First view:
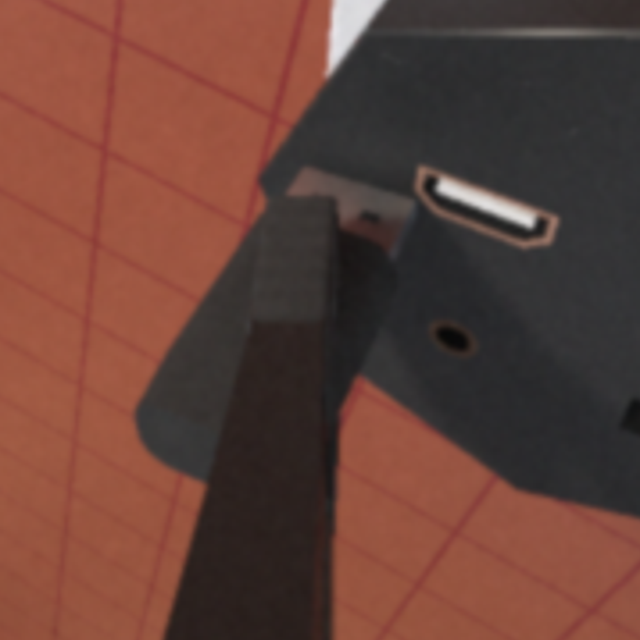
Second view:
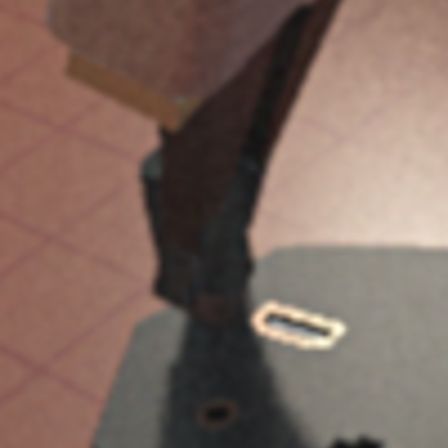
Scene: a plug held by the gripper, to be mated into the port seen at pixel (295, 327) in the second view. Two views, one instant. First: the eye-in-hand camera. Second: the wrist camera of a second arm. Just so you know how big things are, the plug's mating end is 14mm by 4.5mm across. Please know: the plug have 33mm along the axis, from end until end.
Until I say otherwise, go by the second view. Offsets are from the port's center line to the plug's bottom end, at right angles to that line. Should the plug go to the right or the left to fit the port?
It should go to the right.
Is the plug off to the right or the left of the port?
It's off to the left.
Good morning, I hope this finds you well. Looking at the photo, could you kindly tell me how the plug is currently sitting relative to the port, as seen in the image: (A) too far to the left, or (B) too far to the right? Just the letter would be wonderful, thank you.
A
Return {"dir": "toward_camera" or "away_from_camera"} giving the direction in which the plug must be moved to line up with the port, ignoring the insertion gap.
{"dir": "toward_camera"}
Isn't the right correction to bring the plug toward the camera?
Yes
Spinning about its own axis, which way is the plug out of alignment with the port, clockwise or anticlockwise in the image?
It's out anticlockwise.
